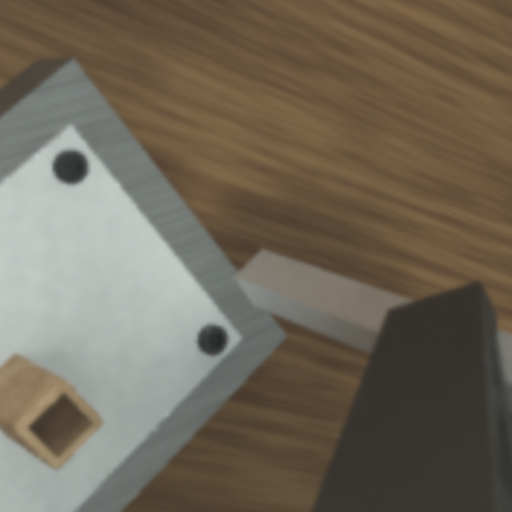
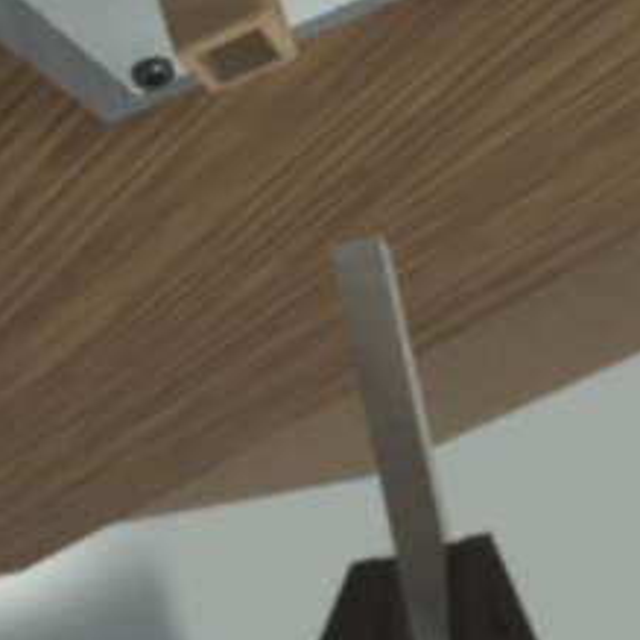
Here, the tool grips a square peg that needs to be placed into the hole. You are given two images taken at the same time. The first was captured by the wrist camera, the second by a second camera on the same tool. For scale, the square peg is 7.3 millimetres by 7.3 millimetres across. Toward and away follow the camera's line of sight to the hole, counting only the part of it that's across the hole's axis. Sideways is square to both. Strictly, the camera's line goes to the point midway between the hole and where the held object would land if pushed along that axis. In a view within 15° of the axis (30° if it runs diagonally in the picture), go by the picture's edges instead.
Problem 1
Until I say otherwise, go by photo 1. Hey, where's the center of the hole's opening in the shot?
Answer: (60,425)
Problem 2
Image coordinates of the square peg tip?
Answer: (258,277)
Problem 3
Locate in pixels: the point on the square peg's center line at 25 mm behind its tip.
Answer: (345,310)
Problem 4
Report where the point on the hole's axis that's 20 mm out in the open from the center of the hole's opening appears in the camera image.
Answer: (109,455)
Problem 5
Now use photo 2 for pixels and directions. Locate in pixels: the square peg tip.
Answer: (359,246)
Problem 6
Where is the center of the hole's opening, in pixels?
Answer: (239,57)
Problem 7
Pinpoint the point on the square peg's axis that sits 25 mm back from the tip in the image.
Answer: (395,410)
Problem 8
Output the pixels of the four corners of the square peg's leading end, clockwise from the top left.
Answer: (330,247), (377,233), (388,246), (342,259)
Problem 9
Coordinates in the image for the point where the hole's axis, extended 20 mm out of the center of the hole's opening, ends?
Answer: (289,218)
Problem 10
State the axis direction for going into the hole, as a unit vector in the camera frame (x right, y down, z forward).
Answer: [-0.30, -0.95, 0.10]
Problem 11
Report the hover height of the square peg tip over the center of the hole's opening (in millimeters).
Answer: 12.8
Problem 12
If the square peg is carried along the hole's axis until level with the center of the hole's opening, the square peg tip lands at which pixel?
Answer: (334,167)
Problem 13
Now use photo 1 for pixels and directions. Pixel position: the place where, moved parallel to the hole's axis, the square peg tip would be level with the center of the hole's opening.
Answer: (222,267)
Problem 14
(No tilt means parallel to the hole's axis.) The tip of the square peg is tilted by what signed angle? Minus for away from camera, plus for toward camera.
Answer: +5°
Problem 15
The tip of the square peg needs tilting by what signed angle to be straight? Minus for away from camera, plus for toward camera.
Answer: -5°
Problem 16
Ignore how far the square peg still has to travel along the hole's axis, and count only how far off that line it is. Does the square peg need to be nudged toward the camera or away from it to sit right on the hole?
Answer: Toward it
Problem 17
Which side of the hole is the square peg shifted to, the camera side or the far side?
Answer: The far side, 16.0 mm.
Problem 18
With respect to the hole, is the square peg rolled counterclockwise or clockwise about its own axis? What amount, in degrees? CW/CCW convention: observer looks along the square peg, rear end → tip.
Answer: 1° clockwise
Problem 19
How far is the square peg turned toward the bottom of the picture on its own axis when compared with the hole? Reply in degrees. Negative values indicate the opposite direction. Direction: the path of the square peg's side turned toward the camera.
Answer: -1
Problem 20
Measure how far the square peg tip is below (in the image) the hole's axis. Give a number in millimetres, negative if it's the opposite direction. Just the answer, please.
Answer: -36.5
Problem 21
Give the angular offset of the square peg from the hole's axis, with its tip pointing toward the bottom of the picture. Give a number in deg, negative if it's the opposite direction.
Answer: -3
